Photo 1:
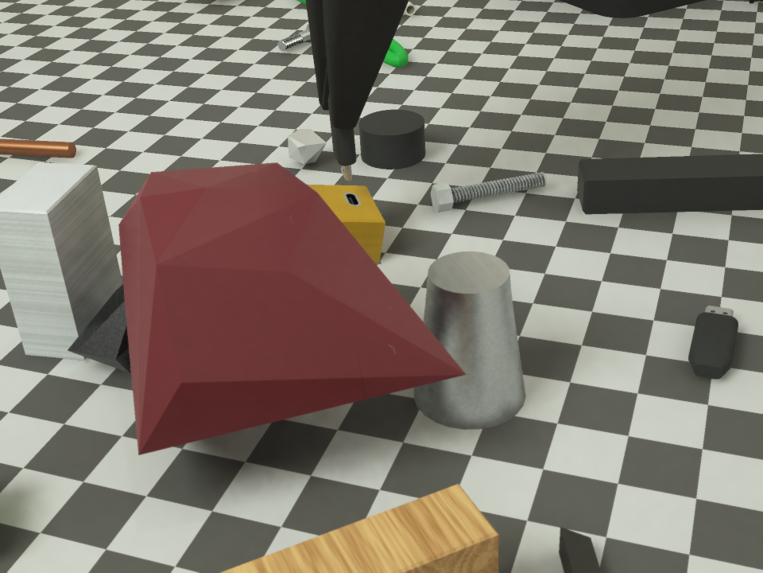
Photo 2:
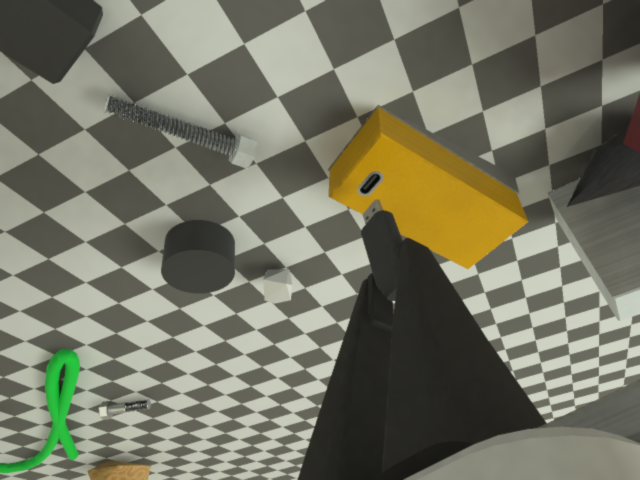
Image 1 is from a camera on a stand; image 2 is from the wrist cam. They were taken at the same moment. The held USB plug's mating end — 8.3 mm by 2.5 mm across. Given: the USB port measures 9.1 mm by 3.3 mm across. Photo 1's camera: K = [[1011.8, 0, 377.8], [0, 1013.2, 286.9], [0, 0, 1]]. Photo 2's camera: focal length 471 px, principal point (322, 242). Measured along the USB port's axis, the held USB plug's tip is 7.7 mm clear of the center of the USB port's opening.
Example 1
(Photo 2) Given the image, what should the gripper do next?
Swing the held USB plug's rear end 11.2° left and 6.1° toward the camera, pivoting on its tip. Move the held USB plug 4 mm toward the camera. Then guide it straight in.
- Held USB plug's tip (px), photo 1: (346, 175)
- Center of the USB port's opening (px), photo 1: (352, 199)
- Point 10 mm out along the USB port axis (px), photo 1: (355, 173)
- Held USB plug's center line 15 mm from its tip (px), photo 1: (343, 137)
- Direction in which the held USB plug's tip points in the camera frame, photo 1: [0.07, 0.82, 0.56]
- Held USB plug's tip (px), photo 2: (371, 207)
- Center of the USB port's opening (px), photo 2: (370, 183)
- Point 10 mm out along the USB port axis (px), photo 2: (371, 203)
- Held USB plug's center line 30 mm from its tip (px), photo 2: (396, 282)
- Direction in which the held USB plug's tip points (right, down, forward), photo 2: [-0.16, -0.74, 0.66]
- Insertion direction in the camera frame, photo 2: [0.04, -0.69, 0.72]
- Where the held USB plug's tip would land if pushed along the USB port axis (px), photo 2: (370, 193)
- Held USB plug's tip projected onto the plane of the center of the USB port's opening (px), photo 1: (344, 195)
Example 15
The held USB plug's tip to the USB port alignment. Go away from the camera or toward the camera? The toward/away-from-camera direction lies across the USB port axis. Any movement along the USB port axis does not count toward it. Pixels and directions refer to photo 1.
Toward
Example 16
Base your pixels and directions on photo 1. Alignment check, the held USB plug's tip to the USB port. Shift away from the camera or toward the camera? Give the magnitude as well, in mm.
Toward, 2 mm
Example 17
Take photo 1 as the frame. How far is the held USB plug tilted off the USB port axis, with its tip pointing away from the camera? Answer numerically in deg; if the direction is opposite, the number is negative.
+5.5
